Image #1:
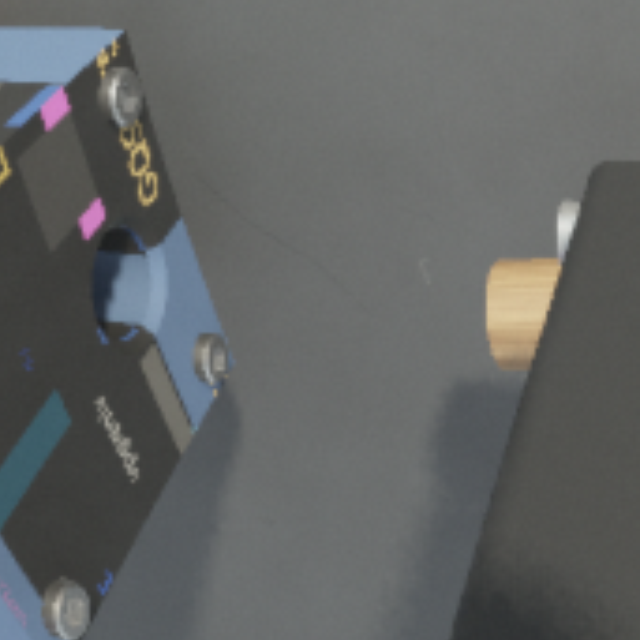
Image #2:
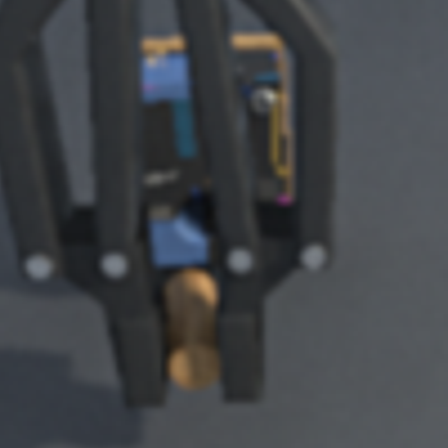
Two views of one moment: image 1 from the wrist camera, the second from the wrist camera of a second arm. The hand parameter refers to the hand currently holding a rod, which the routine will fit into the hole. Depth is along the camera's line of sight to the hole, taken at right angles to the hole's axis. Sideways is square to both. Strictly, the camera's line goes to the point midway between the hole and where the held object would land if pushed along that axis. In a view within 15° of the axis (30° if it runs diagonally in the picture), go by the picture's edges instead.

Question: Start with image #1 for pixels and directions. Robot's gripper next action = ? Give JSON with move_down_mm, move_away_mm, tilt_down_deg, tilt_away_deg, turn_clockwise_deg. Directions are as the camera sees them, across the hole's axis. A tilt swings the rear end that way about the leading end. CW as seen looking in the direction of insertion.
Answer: {"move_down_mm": -0.6, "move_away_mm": -3.1, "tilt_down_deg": 3, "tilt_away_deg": 2, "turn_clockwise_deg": 0}
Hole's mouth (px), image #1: (130, 284)
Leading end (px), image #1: (503, 315)
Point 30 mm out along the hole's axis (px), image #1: (379, 304)
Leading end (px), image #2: (190, 291)
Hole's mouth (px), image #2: (202, 217)
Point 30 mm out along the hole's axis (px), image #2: (200, 263)
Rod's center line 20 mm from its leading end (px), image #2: (193, 329)
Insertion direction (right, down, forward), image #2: [-0.16, -0.49, 0.85]
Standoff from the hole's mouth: 42.2 mm
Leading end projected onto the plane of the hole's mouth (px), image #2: (193, 224)
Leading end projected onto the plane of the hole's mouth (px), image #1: (145, 292)
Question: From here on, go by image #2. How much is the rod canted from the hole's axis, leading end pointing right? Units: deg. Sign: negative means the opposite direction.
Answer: -3
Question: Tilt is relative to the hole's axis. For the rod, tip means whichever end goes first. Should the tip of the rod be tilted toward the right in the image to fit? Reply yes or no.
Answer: yes
